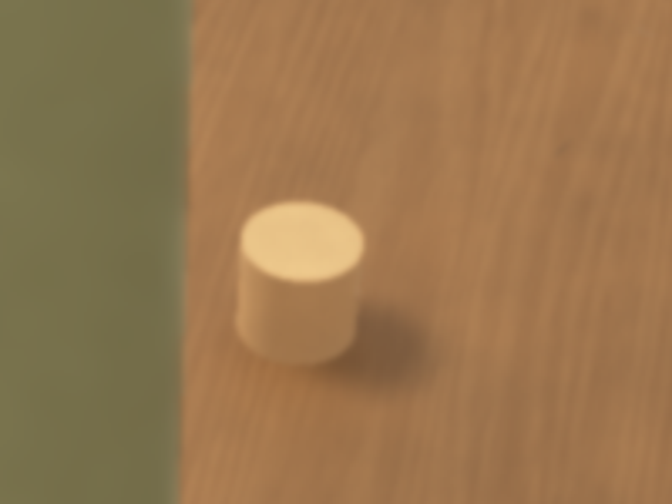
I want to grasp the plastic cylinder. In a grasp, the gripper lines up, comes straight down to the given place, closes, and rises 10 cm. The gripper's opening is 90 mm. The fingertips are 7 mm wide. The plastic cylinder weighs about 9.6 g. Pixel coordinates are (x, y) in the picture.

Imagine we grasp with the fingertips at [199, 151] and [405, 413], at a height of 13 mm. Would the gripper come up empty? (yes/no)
no
